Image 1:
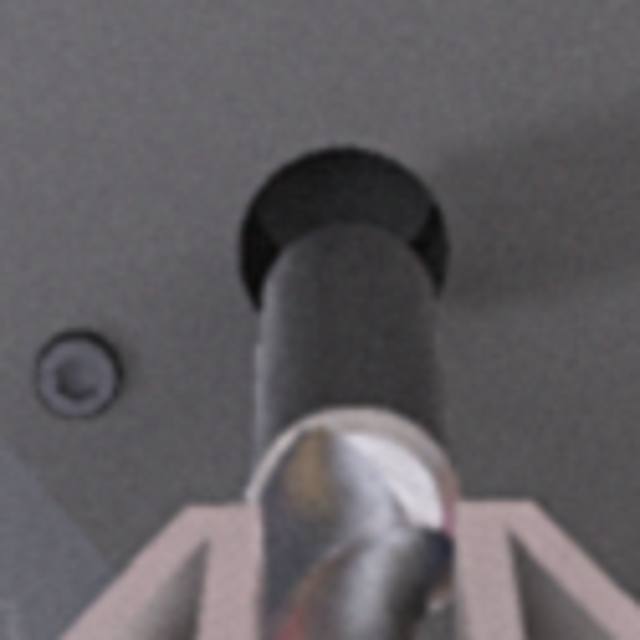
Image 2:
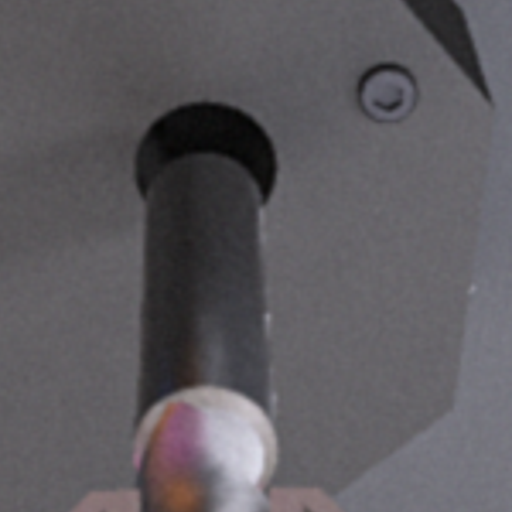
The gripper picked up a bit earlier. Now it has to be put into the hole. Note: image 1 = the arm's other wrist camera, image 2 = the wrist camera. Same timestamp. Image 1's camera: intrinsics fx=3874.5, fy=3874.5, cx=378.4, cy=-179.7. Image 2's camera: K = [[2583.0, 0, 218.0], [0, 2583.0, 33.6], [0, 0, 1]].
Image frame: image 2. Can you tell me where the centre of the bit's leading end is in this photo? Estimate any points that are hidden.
(203, 203)

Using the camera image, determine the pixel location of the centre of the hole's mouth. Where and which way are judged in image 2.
(205, 168)

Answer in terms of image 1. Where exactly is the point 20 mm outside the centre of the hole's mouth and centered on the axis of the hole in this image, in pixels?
(344, 331)

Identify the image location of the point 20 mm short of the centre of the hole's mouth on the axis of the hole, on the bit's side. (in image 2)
(207, 267)

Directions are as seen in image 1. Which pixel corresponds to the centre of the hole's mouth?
(343, 251)

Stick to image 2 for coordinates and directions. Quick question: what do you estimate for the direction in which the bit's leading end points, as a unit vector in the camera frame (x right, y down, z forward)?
[-0.01, -0.33, 0.94]

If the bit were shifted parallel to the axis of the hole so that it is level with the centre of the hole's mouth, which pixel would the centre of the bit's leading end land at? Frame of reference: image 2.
(202, 157)

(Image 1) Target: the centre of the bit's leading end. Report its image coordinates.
(348, 305)

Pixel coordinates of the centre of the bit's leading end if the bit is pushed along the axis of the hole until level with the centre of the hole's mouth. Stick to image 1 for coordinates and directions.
(348, 268)

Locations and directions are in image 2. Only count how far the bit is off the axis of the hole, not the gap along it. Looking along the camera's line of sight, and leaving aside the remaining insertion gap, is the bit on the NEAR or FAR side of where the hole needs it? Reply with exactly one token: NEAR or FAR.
NEAR

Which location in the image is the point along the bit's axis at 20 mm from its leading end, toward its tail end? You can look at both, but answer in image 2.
(204, 310)
